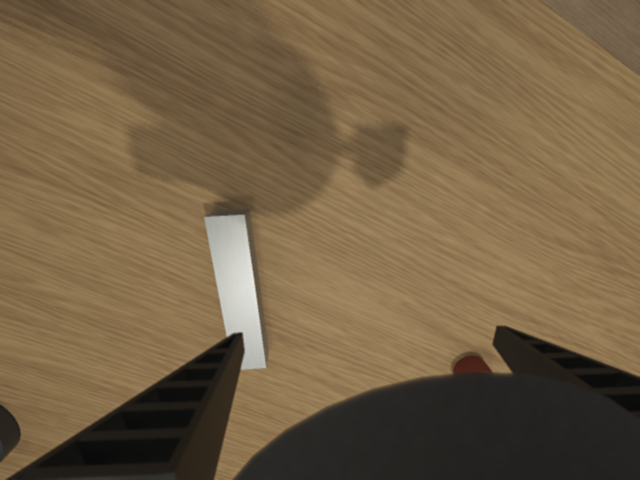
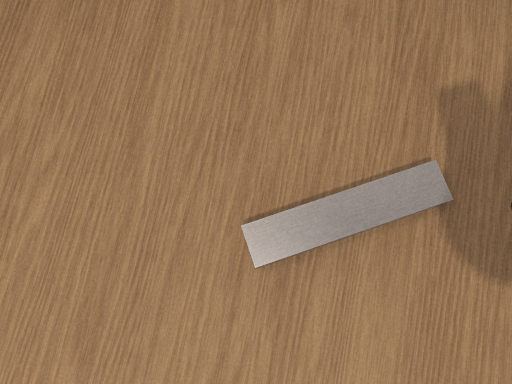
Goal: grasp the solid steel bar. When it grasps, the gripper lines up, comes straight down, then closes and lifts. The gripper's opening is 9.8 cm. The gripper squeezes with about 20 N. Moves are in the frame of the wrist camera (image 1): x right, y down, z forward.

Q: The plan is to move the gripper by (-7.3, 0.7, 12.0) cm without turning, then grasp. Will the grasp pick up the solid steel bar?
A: Yes

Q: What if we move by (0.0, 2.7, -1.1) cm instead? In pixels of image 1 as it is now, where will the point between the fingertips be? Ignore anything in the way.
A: (376, 424)

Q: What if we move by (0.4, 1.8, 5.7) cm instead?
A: (360, 335)

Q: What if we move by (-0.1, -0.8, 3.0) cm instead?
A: (358, 301)

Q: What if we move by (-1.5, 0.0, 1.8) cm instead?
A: (330, 324)

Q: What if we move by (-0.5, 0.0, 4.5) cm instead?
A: (346, 309)

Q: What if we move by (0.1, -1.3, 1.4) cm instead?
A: (366, 296)

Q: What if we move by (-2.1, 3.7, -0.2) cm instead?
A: (316, 438)

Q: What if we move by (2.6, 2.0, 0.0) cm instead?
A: (437, 390)
